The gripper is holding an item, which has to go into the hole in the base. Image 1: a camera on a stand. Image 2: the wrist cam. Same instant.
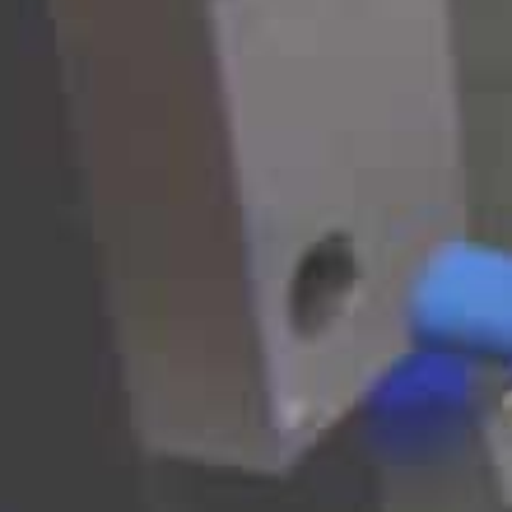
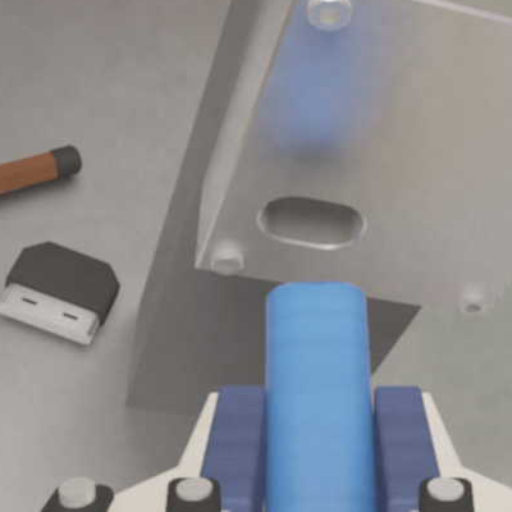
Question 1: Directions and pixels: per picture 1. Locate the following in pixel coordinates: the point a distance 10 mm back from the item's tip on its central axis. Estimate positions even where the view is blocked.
[495, 310]

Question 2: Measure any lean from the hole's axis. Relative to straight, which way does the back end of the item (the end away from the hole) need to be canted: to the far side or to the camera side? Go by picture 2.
Camera side

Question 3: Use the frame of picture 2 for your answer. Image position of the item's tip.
[316, 294]

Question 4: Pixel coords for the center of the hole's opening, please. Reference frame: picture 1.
[326, 287]

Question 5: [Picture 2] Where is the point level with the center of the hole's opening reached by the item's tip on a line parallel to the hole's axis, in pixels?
[315, 220]

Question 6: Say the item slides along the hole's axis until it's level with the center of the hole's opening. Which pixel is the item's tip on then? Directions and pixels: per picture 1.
[326, 279]

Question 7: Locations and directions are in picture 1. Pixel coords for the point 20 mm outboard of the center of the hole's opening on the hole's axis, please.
[452, 307]

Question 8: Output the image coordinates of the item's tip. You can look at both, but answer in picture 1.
[429, 295]

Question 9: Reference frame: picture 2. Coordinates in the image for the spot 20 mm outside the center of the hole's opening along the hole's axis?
[312, 314]

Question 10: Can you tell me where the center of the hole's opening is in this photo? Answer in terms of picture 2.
[312, 223]

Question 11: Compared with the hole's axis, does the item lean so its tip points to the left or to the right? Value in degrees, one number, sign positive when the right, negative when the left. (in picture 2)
-1

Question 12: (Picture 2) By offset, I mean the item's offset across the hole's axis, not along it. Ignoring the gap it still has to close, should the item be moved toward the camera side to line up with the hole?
No

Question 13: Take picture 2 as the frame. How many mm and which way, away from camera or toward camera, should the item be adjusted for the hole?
0.9 mm away from the camera.

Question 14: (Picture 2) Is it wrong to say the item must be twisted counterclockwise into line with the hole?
Yes

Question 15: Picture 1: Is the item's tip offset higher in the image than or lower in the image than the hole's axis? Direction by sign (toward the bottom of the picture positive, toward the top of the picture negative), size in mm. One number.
-1.1

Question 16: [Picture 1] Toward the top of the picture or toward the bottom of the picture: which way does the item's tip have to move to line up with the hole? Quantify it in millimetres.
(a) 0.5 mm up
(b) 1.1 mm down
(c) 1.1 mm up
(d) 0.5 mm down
b
